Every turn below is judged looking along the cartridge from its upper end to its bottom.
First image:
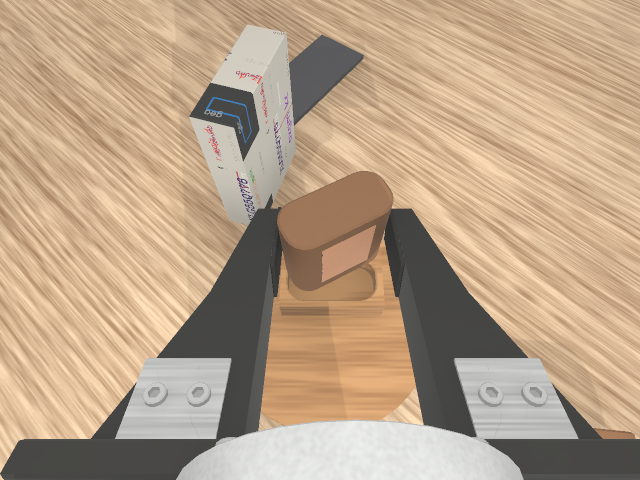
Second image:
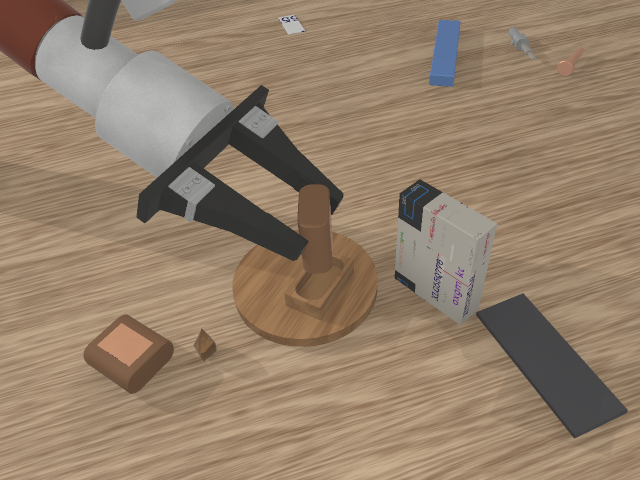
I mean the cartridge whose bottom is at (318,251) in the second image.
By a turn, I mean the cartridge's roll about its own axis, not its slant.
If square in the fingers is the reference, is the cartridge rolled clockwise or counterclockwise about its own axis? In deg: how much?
Counterclockwise, 28°
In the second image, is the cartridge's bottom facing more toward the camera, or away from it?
Away
